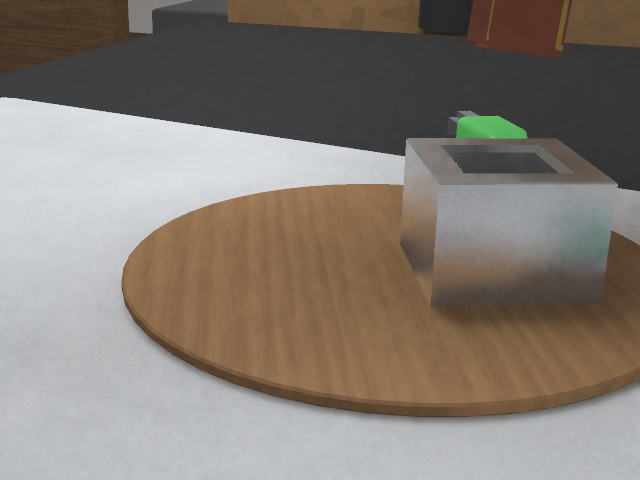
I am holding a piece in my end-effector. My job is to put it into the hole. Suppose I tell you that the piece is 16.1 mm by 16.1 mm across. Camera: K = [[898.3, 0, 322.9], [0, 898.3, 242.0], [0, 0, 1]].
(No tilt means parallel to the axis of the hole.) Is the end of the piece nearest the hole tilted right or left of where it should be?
left

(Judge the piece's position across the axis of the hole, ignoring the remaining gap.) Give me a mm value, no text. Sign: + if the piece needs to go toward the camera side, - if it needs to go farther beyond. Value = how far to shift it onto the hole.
4

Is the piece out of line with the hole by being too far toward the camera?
No

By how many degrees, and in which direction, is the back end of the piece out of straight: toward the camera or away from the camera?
7°, away from the camera

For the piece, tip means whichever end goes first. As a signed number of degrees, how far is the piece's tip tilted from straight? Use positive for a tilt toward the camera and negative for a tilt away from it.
+7°

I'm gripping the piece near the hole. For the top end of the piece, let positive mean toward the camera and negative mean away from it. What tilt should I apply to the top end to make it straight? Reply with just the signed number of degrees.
7
